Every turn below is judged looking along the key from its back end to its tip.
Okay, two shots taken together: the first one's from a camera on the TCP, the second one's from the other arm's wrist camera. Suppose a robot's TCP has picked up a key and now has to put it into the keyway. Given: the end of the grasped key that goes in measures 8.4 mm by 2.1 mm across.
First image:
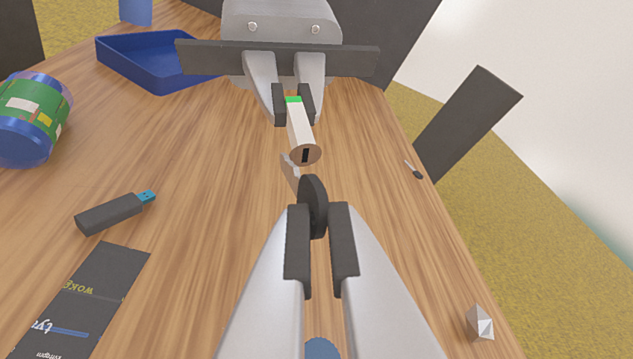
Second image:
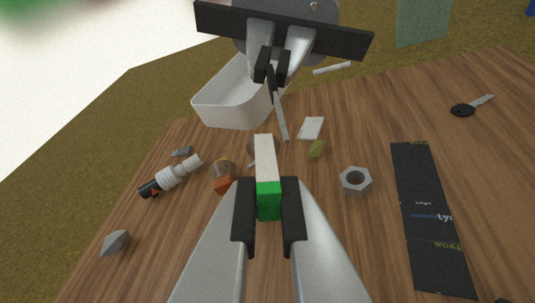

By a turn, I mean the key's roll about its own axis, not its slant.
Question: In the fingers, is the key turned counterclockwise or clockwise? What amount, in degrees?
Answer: Clockwise, 11.4°
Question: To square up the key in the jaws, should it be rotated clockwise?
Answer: No
